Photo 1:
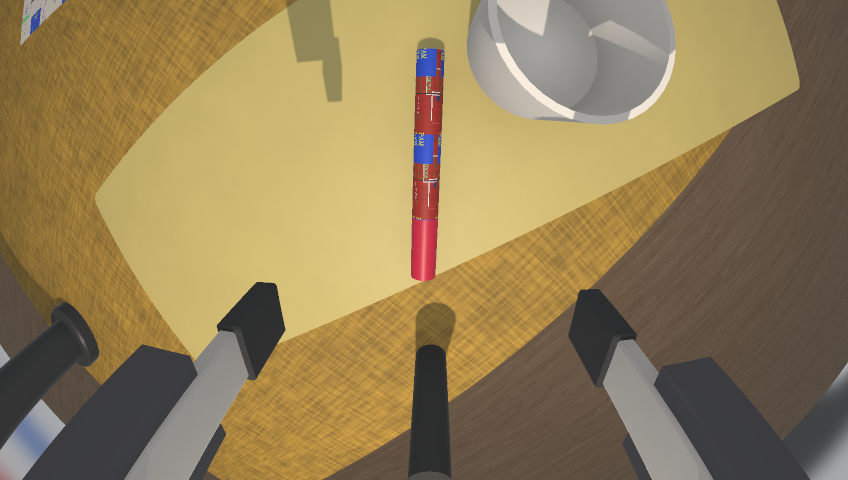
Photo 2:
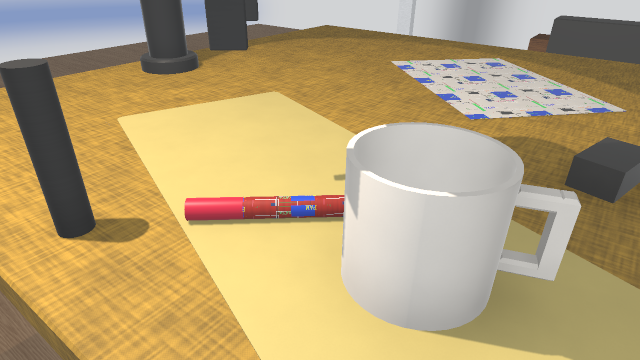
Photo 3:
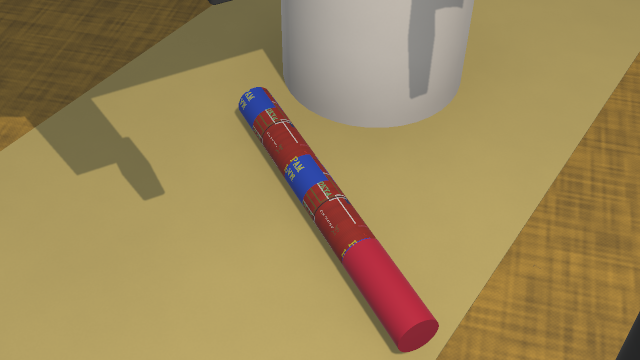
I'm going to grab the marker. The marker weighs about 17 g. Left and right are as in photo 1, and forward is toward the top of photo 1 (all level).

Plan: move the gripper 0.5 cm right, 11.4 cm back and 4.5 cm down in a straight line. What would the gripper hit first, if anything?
Nothing
